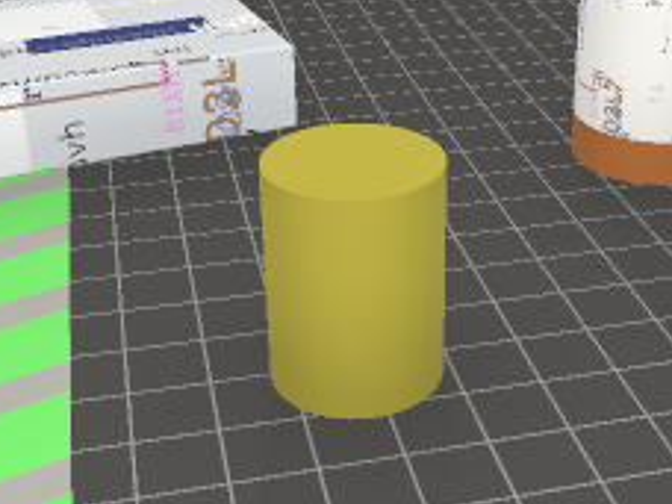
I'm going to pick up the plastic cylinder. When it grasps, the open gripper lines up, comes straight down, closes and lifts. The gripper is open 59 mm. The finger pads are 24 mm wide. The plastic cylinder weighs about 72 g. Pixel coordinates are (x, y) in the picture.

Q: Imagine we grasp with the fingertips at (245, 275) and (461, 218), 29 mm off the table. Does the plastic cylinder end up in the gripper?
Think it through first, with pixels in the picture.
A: Way in: clear.
The fingers overlap it by 28 mm from their tips.
Width at the pads: 41 mm
Once gripped, the pads press on it head-on.
Weight: about 72 g
Center of mass: (355, 267), 9 mm horizontally from the middle of where it's gripped
The pads can hold that.
Answer: Yes.
